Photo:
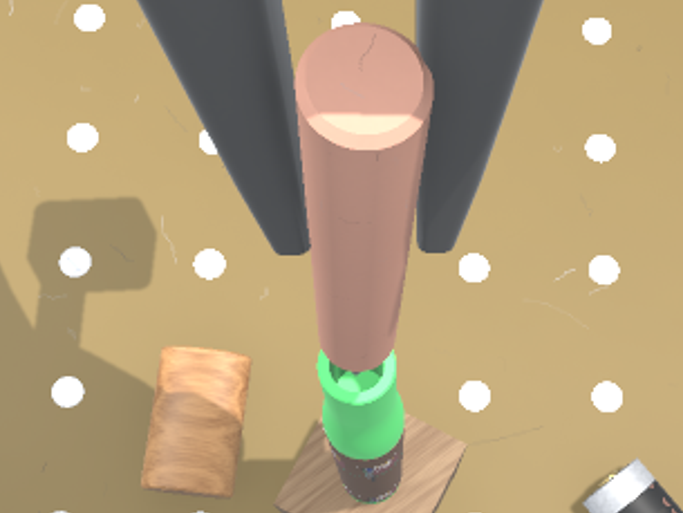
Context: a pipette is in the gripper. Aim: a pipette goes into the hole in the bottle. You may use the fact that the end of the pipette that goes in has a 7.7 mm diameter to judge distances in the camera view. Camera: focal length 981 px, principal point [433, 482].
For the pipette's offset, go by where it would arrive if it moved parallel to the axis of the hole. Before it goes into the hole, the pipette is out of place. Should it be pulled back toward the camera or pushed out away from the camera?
Pushed out
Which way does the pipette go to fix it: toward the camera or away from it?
Away from the camera, 2 mm.
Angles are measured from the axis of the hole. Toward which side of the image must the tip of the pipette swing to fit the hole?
Right
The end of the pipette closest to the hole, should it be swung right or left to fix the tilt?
It should be swung right.
